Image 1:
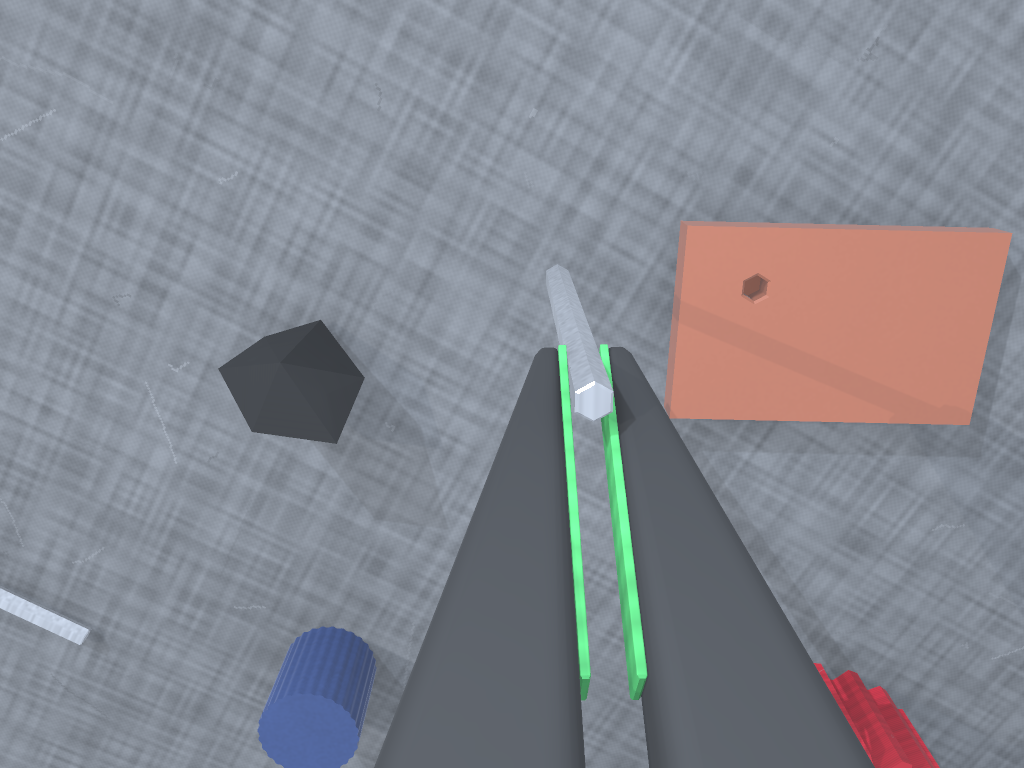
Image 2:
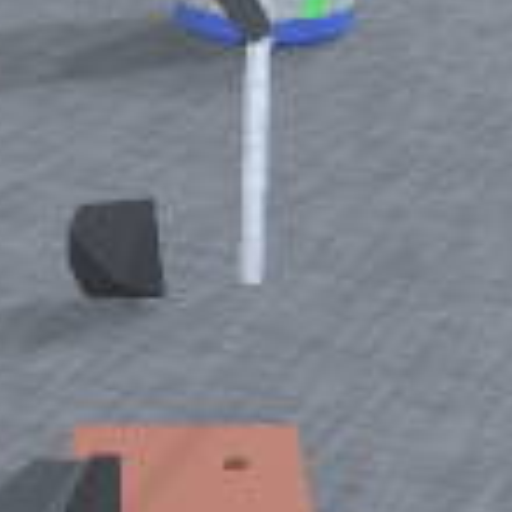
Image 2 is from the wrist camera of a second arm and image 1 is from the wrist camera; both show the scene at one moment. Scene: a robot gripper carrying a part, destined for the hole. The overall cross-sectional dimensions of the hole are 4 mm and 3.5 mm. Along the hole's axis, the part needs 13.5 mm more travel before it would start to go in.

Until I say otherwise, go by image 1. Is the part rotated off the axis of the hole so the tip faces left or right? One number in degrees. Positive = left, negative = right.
0.6
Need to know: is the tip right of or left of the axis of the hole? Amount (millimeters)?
left, 31 mm
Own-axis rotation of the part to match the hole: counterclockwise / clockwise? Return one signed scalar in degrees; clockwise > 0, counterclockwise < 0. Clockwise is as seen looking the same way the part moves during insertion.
1.9
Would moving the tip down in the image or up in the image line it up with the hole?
down
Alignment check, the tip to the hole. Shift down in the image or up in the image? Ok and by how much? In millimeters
down, 5 mm
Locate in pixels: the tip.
(557, 276)
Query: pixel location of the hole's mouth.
(756, 288)
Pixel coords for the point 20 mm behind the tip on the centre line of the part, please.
(567, 313)
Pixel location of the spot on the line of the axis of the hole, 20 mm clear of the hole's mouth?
(800, 322)
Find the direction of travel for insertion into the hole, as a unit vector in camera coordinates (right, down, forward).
[0.01, -0.33, 0.95]
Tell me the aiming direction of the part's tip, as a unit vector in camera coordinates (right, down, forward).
[0.00, -0.33, 0.95]
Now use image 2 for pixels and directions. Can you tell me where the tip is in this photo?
(251, 281)
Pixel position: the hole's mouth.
(233, 462)
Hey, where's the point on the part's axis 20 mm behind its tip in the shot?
(255, 149)
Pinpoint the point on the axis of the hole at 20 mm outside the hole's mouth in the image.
(236, 323)
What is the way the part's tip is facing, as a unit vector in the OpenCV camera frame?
[-0.05, 0.93, 0.37]
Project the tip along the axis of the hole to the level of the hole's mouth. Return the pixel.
(249, 367)
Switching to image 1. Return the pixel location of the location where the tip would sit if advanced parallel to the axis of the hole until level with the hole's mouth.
(552, 258)
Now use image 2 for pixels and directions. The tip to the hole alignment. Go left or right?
left
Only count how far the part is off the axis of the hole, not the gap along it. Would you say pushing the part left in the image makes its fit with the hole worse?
No
